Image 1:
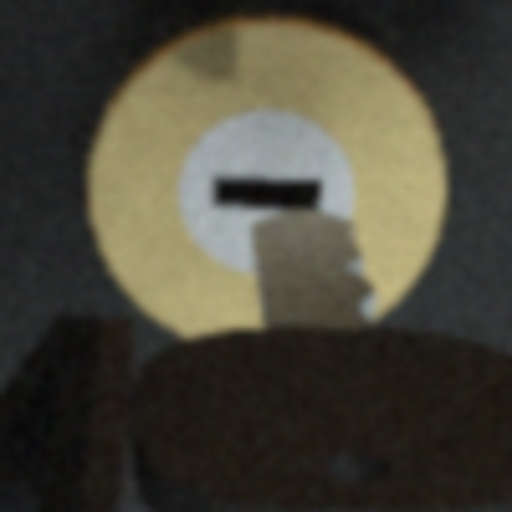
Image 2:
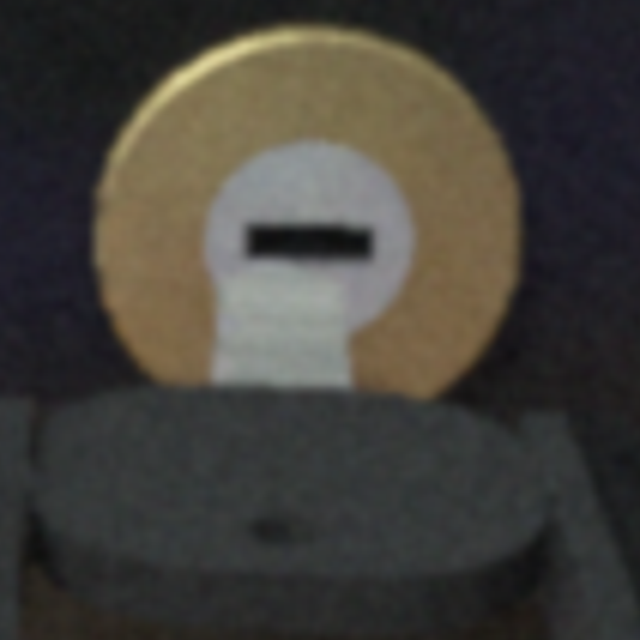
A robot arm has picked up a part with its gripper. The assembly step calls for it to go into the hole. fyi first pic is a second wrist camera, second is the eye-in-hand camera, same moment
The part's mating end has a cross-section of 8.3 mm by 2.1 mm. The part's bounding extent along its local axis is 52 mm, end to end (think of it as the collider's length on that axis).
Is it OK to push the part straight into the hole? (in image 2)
No. Tilt the part's tail end 2.4° right, pivoting on its tip. Move the part 3 mm right. Then push it straight in.
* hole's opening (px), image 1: (266, 193)
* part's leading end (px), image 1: (302, 221)
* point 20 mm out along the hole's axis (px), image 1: (271, 290)
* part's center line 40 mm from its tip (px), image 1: (349, 446)
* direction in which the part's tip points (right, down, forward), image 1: [-0.03, -0.35, 0.94]
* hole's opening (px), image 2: (309, 242)
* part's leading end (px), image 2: (275, 282)
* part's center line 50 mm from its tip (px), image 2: (286, 589)
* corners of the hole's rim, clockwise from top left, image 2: (245, 221), (374, 225), (372, 263), (243, 259)
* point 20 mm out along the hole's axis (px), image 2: (329, 332)
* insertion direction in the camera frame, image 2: [0.00, -0.29, 0.96]
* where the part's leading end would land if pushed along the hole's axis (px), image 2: (270, 250)
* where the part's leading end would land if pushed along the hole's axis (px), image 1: (299, 187)
